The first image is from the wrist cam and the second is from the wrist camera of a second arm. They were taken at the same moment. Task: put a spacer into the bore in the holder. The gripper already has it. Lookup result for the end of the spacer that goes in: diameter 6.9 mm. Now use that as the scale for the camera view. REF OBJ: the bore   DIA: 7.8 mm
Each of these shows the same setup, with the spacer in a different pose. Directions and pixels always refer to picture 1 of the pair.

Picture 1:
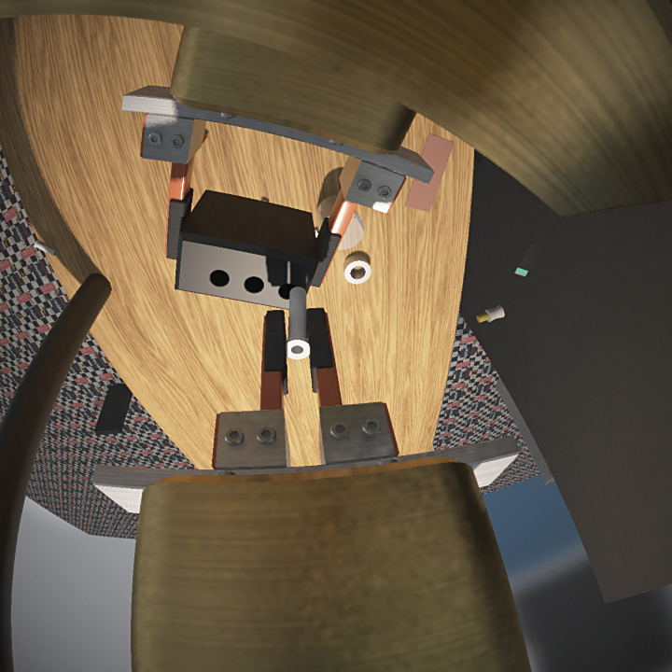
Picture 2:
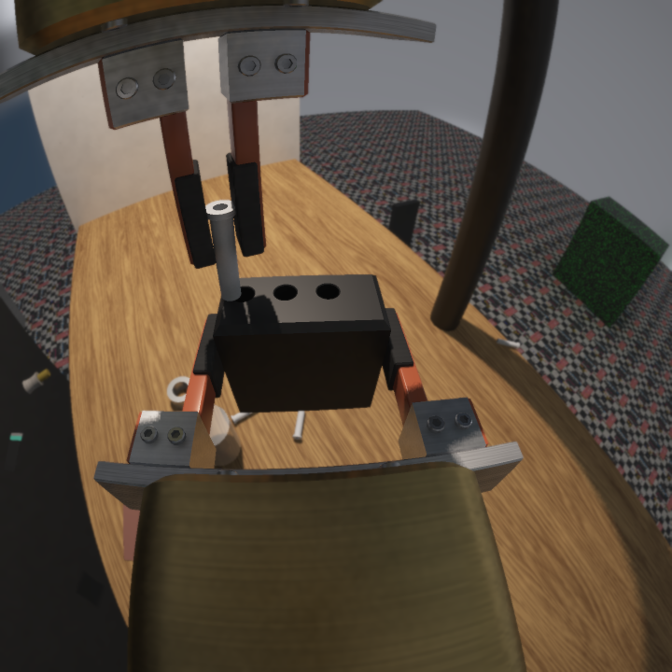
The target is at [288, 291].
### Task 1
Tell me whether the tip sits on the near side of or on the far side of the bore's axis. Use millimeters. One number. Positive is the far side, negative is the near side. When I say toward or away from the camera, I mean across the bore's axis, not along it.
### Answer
1.0
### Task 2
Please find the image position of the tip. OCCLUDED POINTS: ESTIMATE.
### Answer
[298, 293]
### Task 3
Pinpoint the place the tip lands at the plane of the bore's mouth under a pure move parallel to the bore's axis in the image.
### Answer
[298, 293]
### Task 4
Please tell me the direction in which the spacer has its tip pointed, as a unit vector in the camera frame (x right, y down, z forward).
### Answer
[-0.08, -0.68, 0.73]
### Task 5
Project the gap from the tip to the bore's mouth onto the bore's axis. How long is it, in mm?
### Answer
0.3 mm

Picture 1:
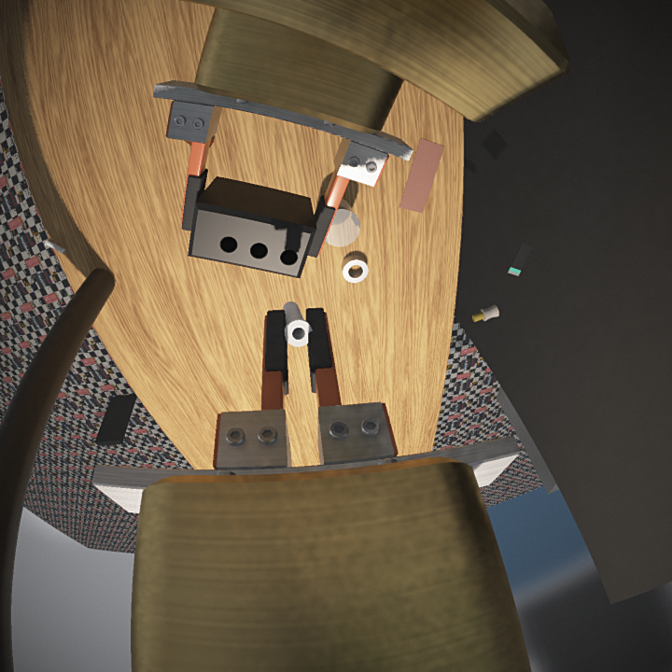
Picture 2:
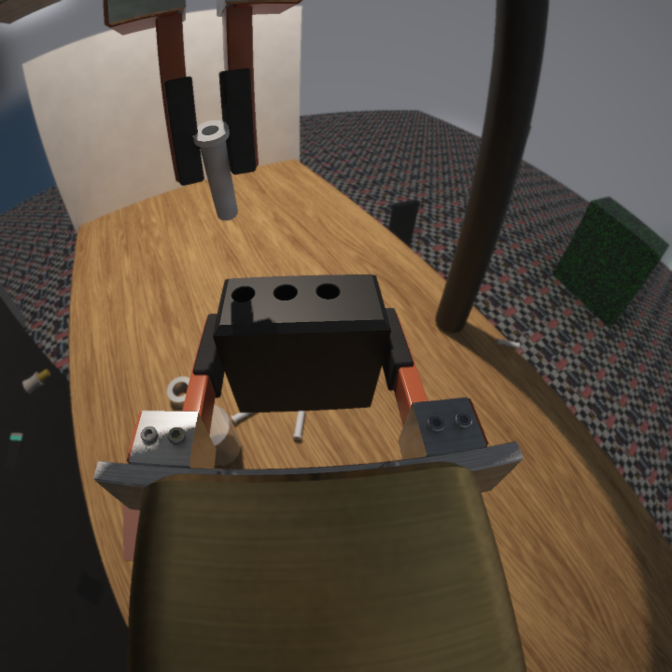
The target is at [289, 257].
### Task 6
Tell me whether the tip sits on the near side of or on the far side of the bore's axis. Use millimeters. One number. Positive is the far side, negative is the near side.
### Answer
11.8
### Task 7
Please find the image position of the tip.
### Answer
[290, 309]
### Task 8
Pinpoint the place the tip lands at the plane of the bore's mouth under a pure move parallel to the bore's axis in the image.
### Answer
[289, 279]
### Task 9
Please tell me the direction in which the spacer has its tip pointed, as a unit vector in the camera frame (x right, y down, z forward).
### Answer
[-0.21, -0.32, 0.92]
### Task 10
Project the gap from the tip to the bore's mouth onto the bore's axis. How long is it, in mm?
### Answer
25.3 mm

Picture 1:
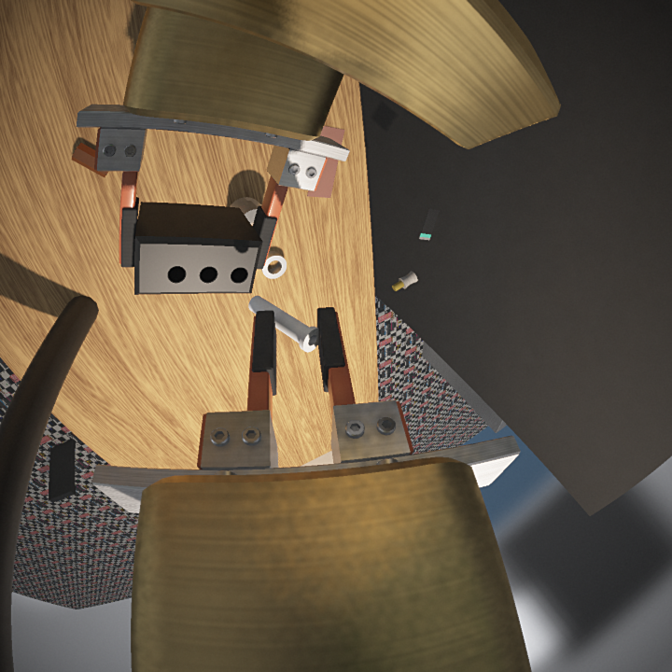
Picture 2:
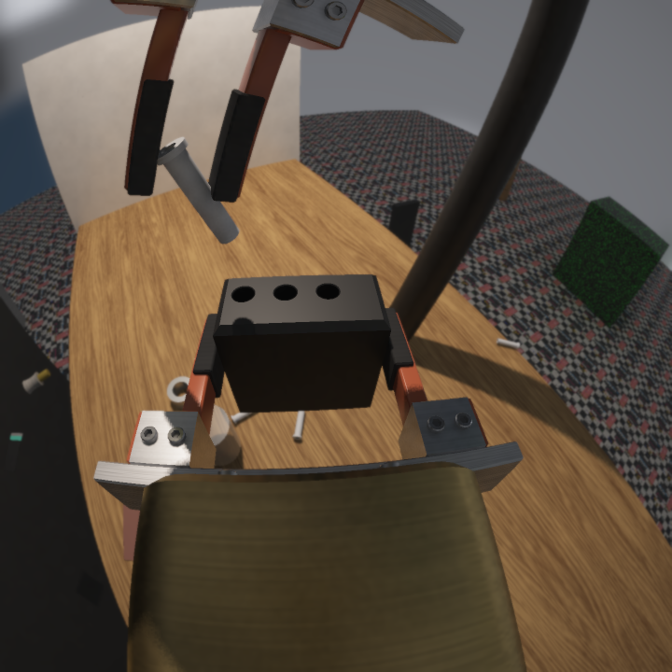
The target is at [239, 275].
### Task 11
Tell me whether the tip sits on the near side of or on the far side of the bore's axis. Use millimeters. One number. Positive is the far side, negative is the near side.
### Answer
1.0
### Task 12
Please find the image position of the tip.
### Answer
[255, 303]
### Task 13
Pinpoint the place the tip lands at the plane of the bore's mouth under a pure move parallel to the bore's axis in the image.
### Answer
[242, 276]
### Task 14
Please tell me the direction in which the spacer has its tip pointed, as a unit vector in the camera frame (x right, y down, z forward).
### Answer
[-0.75, -0.45, 0.49]
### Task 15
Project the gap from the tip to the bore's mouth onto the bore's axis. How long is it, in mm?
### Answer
23.1 mm

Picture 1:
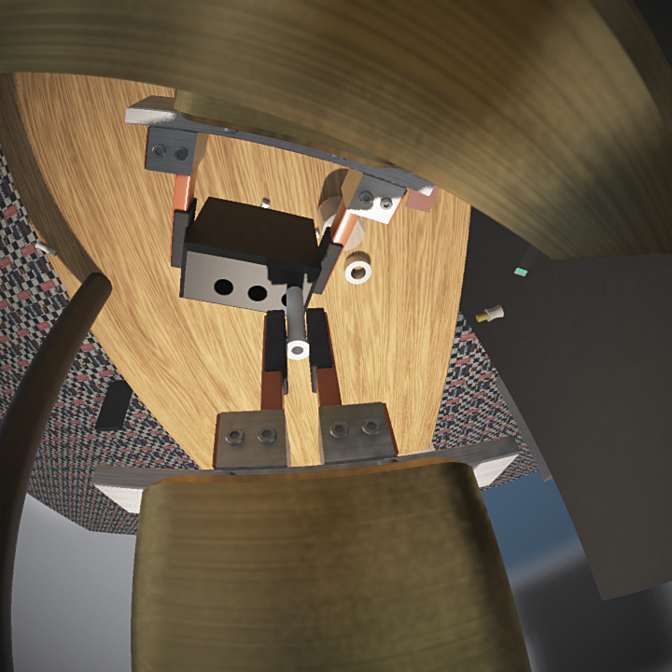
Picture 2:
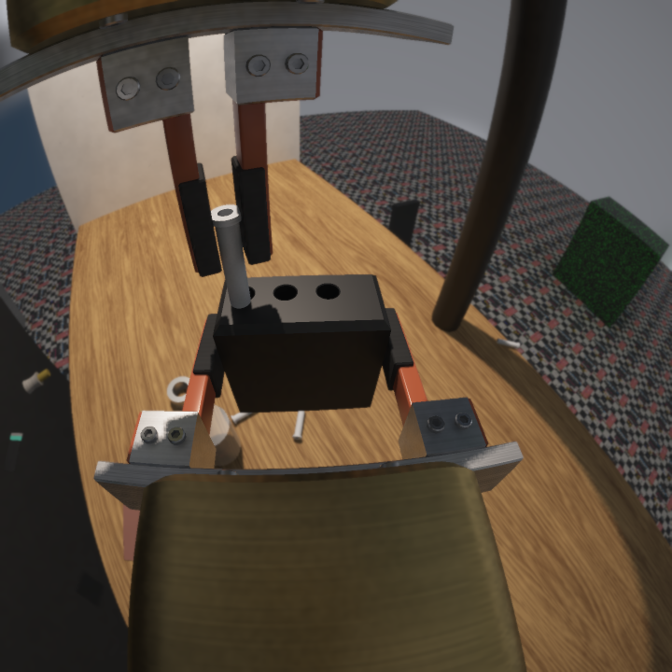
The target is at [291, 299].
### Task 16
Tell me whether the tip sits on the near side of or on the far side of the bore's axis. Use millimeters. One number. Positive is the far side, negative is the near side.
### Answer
-3.9
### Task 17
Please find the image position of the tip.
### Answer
[294, 293]
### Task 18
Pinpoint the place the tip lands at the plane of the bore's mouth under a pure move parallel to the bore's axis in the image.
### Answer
[294, 292]
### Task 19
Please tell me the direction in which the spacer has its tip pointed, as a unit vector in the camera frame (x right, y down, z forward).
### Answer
[-0.12, -0.69, 0.71]
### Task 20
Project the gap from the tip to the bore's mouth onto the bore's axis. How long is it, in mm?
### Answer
0.6 mm

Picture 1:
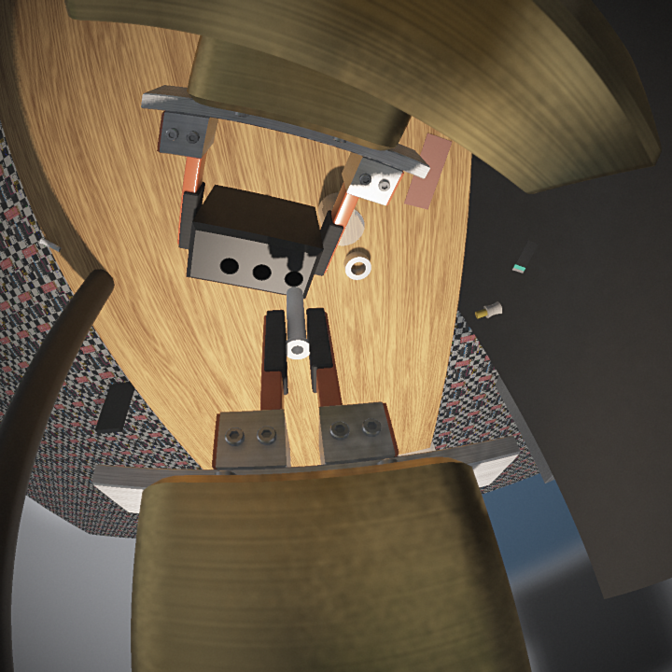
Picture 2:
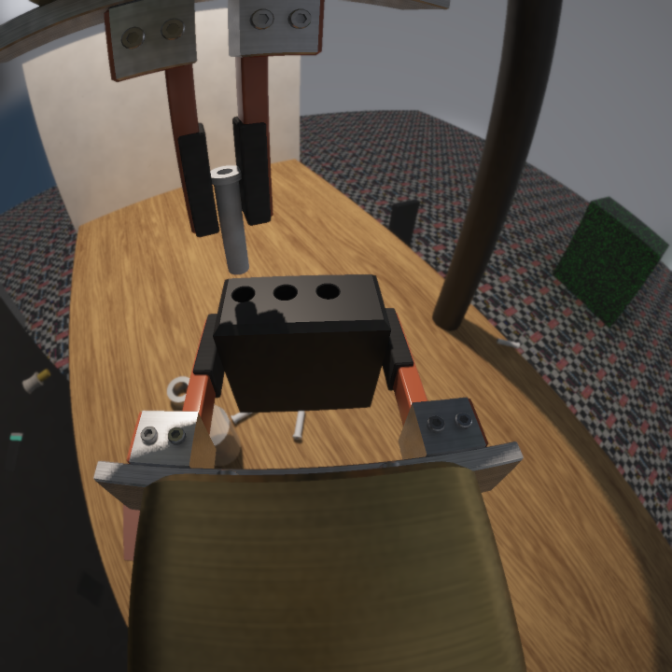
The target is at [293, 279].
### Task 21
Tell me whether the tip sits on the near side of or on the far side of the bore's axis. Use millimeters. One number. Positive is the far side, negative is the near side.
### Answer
0.0
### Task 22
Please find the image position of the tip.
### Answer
[294, 293]
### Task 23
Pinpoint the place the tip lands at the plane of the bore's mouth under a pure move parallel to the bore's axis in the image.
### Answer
[293, 279]
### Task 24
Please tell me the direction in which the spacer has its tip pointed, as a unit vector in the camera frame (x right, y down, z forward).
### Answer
[-0.12, -0.68, 0.72]
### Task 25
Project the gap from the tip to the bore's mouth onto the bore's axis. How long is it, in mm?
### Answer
11.0 mm
